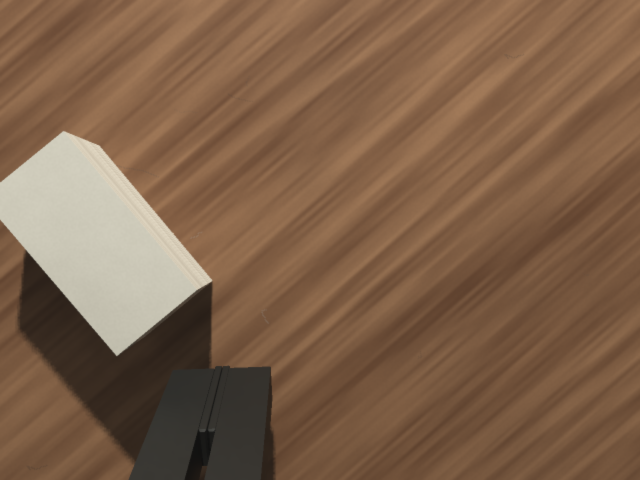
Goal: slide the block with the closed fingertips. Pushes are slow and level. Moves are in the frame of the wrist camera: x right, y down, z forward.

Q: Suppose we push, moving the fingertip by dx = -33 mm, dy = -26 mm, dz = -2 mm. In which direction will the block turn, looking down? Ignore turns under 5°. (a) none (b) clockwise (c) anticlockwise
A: b
